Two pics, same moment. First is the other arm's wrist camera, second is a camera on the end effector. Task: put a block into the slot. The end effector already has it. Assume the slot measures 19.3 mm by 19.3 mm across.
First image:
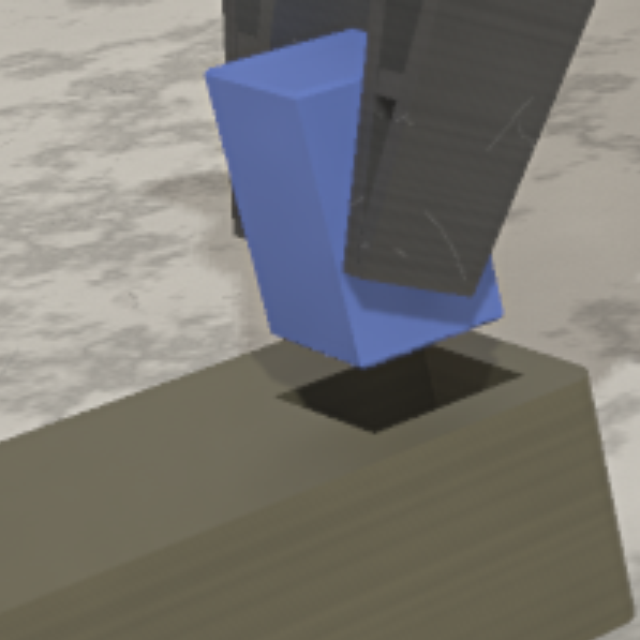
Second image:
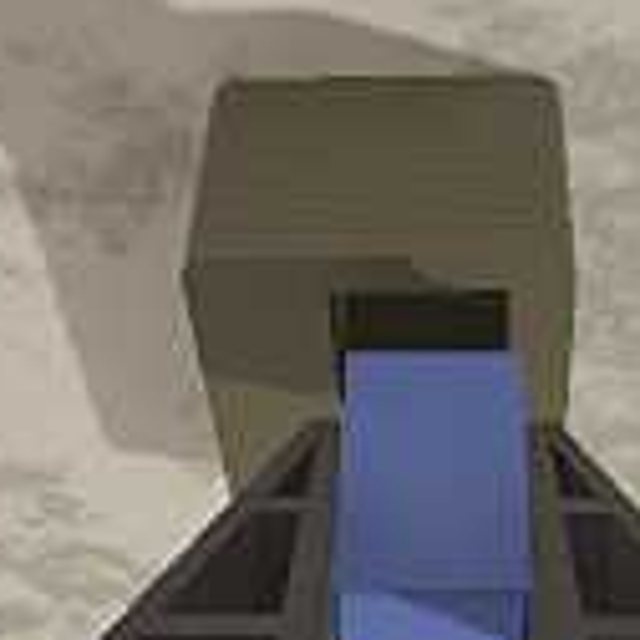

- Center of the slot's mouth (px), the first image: [399, 385]
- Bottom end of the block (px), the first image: [388, 328]
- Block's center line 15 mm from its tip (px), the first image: [356, 191]
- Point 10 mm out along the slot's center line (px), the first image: [378, 297]
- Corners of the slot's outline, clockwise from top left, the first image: [273, 396], [422, 341], [524, 375], [374, 434]
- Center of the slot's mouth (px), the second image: [421, 352]
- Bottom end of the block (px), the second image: [433, 404]
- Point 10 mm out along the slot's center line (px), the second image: [420, 424]
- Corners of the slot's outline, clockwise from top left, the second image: [326, 292], [511, 290], [508, 406], [340, 408]
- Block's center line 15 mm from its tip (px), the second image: [432, 521]
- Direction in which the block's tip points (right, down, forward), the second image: [0.01, -0.76, 0.65]
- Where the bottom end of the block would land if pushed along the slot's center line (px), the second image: [434, 355]
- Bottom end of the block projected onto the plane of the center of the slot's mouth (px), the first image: [402, 389]

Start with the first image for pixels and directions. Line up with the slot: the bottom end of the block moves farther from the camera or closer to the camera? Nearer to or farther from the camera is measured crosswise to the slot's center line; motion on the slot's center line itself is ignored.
Farther

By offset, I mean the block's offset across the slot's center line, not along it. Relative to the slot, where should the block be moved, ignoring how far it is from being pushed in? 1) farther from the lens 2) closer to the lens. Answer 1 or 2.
1

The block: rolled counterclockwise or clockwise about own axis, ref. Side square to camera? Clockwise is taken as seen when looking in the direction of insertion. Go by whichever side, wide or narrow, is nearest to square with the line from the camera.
Counterclockwise

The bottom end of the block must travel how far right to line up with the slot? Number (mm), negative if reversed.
-0.3
